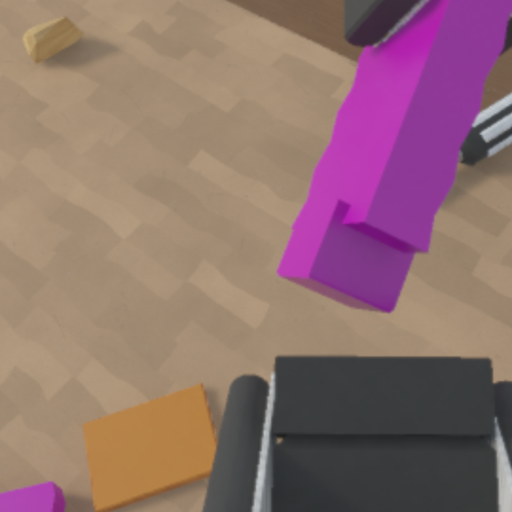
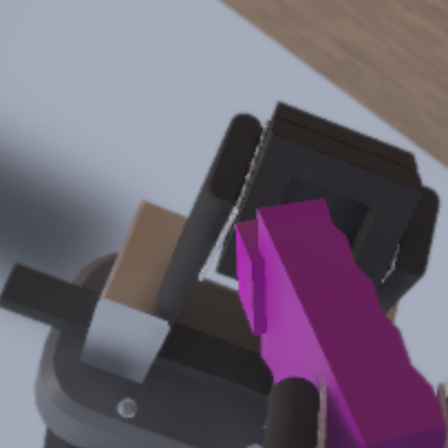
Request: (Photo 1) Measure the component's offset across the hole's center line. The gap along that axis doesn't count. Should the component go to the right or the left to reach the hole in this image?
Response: The right

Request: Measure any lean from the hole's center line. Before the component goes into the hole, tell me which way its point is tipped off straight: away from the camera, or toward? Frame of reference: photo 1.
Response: Away

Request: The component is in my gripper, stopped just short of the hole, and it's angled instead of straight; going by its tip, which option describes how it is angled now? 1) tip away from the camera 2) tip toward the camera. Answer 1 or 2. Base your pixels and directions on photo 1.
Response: 1

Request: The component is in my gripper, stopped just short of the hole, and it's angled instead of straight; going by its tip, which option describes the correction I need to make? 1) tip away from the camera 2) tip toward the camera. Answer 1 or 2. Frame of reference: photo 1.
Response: 2

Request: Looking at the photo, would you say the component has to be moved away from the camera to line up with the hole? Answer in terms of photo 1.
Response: Yes

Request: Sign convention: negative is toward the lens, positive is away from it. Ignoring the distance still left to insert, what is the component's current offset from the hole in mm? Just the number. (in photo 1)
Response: -1.8

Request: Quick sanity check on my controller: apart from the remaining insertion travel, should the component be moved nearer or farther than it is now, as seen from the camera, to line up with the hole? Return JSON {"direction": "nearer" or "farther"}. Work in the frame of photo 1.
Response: {"direction": "farther"}

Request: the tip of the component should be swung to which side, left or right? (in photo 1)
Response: right

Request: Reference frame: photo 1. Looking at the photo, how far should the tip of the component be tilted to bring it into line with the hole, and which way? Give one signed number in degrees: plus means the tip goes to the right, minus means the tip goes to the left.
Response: 21°

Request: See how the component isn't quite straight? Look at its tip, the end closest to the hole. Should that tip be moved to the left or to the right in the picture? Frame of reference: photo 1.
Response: Right
